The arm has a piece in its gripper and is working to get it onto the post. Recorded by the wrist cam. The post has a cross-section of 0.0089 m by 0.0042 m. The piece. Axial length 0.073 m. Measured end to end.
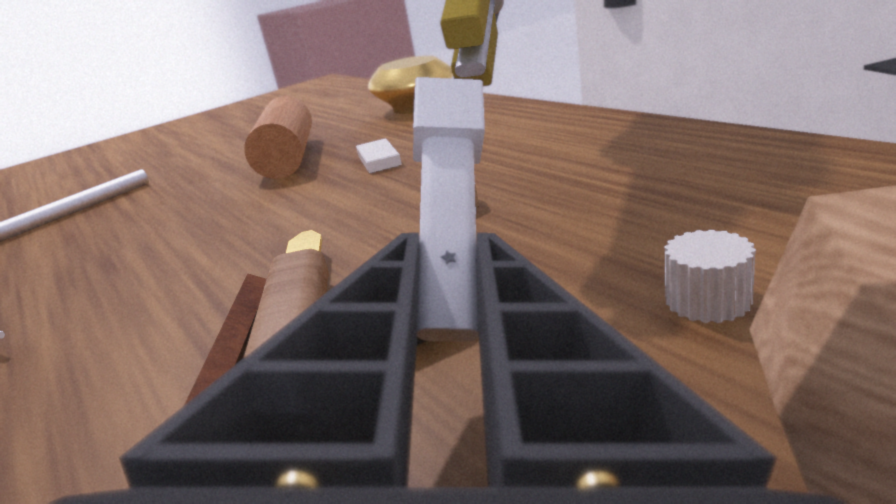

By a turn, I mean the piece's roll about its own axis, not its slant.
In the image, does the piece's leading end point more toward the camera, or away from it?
away
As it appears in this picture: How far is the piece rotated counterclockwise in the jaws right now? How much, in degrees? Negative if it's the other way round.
-3
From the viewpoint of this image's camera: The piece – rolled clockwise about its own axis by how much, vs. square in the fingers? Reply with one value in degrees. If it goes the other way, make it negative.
+3
